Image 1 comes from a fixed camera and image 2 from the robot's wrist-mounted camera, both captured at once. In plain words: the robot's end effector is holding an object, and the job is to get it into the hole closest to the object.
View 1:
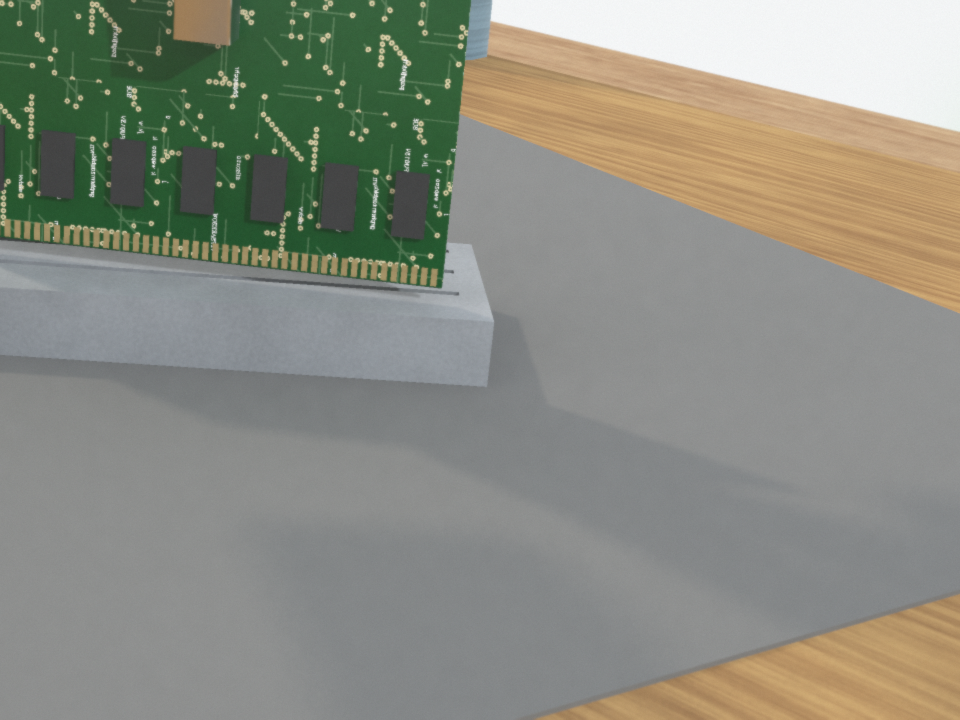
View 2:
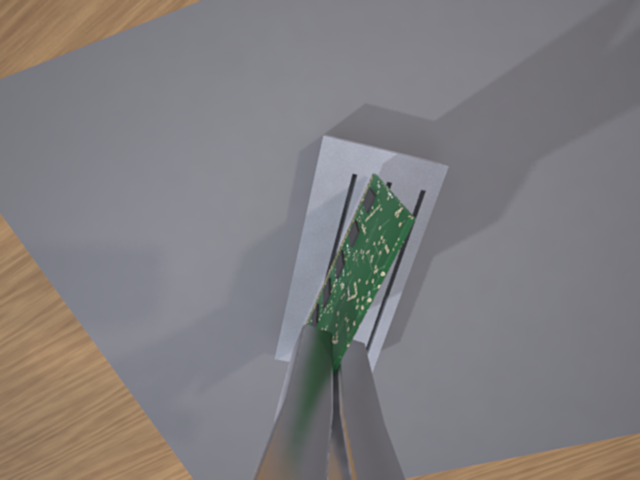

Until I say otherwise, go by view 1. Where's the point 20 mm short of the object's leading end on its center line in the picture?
(200, 162)

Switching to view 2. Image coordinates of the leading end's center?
(329, 273)

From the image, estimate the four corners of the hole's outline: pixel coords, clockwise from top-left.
(351, 177), (356, 179), (309, 354), (305, 353)

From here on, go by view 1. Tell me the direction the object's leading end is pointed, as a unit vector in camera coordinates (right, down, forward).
[-0.10, 0.94, 0.33]

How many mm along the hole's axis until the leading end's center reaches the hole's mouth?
3 mm

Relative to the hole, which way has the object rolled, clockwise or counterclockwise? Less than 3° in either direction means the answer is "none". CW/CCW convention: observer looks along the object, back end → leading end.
clockwise

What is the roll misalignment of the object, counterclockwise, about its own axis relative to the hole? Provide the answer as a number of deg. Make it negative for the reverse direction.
-8

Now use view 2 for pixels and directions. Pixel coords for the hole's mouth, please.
(328, 276)

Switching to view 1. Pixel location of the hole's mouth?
(211, 276)

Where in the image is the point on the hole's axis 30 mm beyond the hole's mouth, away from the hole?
(220, 130)

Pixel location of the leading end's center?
(195, 259)

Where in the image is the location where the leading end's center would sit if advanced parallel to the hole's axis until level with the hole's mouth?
(194, 274)

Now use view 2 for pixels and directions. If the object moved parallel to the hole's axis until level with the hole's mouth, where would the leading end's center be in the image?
(329, 269)

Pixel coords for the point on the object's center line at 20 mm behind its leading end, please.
(329, 298)

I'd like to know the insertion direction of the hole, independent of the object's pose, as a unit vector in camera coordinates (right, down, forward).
[0.00, -0.34, 0.94]

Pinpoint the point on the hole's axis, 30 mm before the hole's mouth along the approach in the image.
(327, 315)
